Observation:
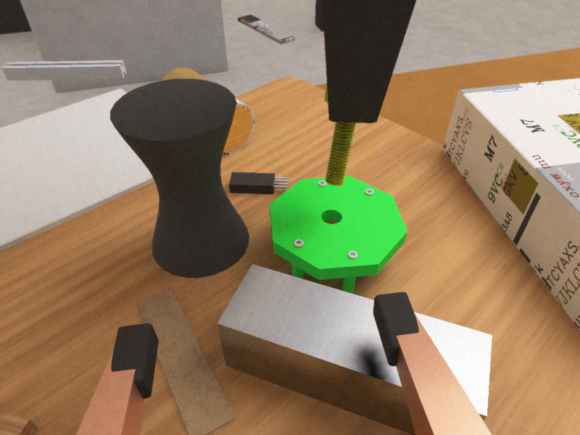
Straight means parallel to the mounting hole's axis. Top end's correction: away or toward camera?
toward

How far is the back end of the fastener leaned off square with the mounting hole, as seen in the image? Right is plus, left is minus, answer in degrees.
5.4°

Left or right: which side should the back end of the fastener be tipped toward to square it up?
Left

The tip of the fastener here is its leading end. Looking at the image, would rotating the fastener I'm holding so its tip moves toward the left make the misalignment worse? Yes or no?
Yes
